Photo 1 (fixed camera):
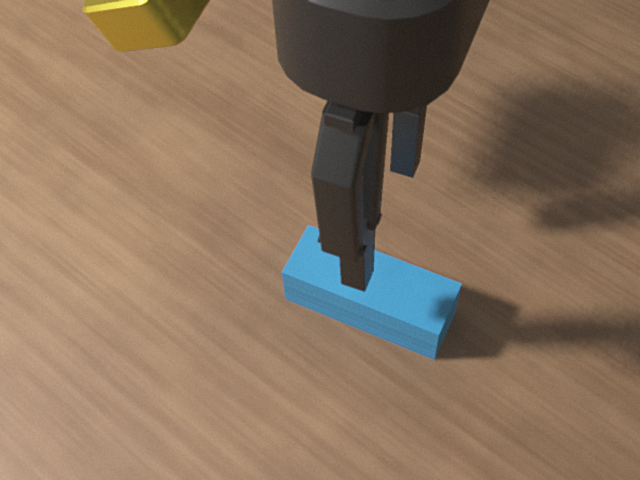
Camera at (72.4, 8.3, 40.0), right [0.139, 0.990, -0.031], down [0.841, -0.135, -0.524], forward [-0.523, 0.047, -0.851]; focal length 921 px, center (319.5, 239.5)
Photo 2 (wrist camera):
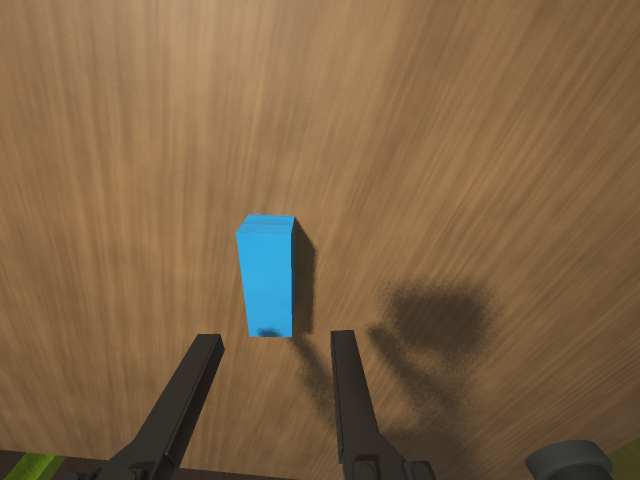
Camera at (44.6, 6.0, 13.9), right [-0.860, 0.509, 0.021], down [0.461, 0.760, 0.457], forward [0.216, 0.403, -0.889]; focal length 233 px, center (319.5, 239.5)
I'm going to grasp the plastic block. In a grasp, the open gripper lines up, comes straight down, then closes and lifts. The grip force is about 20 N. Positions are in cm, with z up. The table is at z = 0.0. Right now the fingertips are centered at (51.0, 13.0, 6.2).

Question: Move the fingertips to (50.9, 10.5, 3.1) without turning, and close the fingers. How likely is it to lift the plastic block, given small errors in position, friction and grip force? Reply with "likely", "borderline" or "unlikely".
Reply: unlikely
